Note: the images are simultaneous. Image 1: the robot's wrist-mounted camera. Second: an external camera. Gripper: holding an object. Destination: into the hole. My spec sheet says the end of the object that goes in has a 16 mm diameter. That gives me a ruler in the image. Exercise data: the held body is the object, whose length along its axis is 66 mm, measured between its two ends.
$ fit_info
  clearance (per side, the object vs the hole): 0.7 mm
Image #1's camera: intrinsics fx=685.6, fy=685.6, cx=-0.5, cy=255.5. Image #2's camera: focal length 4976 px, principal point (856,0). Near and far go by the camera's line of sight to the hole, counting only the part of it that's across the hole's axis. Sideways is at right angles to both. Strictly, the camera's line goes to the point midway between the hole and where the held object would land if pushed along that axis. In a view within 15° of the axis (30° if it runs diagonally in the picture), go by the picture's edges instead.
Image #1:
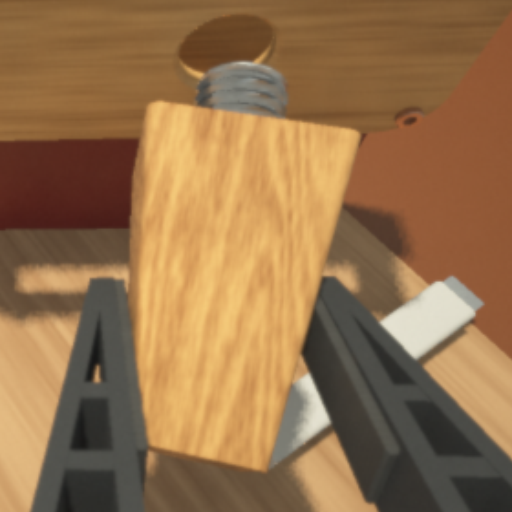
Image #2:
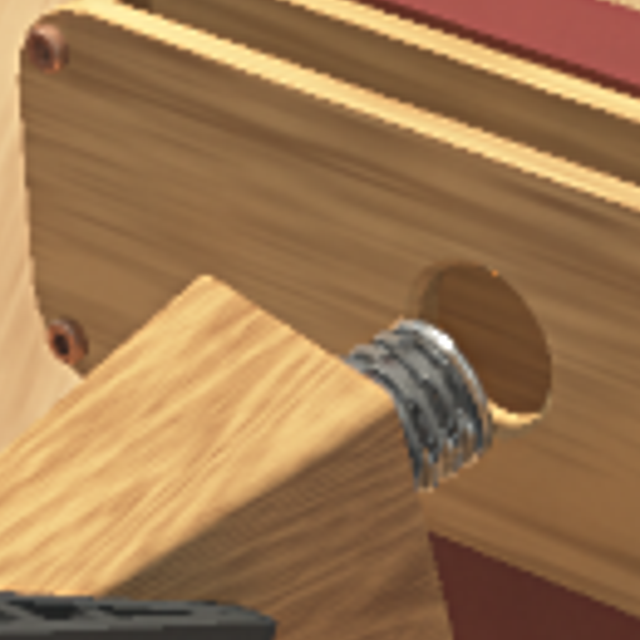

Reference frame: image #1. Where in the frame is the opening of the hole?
(226,55)

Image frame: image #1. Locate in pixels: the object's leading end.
(242,85)

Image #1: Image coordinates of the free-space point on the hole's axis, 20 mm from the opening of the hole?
(241,141)

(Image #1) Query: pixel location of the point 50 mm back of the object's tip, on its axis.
(202,356)

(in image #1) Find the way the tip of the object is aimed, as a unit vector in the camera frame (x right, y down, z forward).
[0.22, -0.94, 0.26]

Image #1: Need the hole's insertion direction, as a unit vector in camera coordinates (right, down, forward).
[0.03, -0.87, 0.48]

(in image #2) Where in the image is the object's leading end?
(446,385)

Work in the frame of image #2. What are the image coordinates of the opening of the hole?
(478,349)

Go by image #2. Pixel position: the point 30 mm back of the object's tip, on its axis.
(201,540)

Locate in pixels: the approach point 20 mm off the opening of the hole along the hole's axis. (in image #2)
(343,428)

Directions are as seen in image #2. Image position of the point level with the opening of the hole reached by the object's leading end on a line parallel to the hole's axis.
(493,357)

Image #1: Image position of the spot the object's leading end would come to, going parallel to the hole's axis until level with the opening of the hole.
(237,56)

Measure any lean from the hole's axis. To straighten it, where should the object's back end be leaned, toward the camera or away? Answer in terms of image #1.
It should be leaned toward the camera.

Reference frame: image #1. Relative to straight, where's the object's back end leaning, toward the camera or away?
It's leaning away from the camera.

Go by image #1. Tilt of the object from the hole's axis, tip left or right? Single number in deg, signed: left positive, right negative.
-15

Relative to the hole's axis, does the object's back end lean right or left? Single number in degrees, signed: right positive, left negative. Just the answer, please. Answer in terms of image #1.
-15
